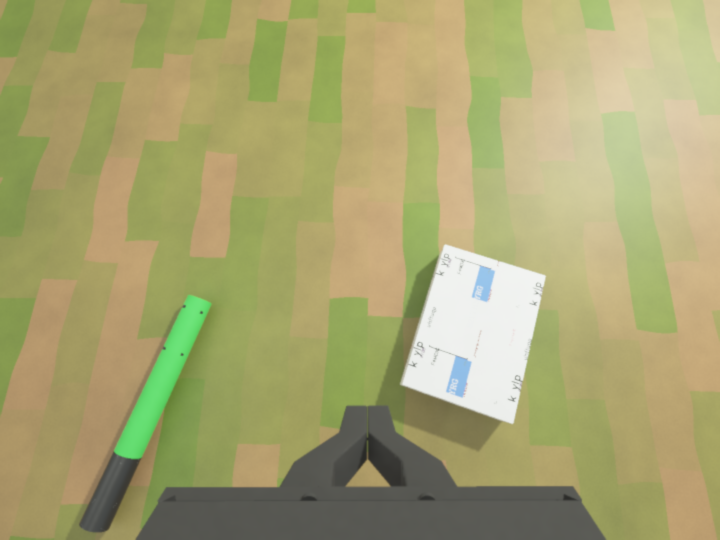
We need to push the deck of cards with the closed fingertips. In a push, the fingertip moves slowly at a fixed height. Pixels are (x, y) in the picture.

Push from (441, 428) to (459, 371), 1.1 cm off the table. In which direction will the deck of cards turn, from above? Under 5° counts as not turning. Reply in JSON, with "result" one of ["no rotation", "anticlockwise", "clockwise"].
{"result": "no rotation"}
